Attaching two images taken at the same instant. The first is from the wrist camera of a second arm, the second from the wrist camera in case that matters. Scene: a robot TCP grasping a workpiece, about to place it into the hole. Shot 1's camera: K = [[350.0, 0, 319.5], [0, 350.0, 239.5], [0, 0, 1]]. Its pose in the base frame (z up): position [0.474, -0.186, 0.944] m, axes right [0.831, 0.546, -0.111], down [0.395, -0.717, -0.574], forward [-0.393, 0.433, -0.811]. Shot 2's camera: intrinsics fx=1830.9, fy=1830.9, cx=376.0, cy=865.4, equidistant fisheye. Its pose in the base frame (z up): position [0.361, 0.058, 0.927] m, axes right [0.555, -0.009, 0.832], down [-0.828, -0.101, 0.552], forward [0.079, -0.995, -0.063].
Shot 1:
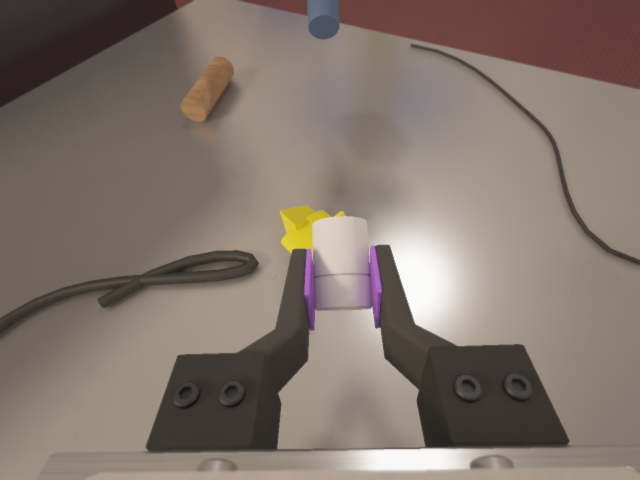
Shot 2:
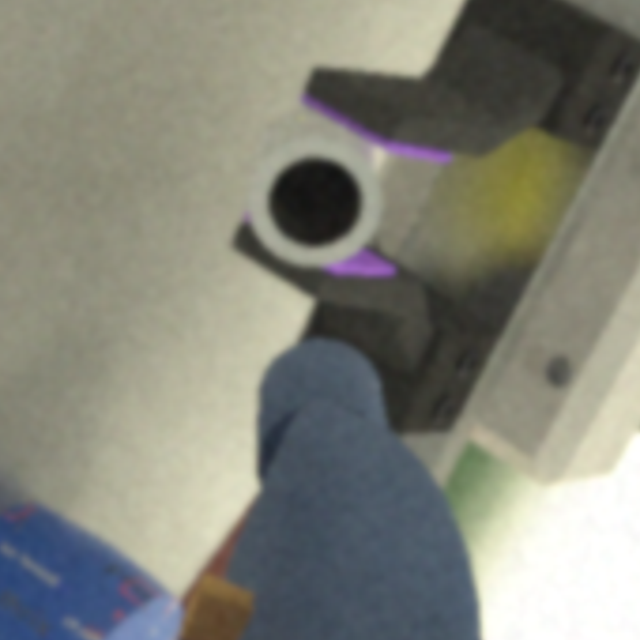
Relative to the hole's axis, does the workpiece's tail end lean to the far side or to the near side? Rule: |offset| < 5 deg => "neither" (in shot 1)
neither
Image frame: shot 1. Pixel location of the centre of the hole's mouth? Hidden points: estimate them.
x=339, y=224
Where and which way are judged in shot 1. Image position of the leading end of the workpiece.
x=323, y=27
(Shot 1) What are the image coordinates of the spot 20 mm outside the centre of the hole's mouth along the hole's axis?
x=336, y=159
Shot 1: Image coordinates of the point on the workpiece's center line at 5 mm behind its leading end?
x=323, y=14
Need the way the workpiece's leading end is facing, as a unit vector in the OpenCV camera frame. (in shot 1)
[0.03, 0.98, -0.21]
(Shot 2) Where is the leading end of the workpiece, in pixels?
x=318, y=395
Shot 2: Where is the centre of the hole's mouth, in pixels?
x=315, y=202
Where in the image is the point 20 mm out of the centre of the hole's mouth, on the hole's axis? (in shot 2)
x=315, y=241
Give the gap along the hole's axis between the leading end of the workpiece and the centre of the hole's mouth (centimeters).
6.59
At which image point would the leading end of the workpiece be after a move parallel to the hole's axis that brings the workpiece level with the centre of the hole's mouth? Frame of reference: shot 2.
x=316, y=220
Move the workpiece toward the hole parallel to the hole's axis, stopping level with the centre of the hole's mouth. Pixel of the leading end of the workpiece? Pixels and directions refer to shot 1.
x=332, y=223
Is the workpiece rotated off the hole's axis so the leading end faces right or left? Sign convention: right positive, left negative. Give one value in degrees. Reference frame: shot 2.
-1
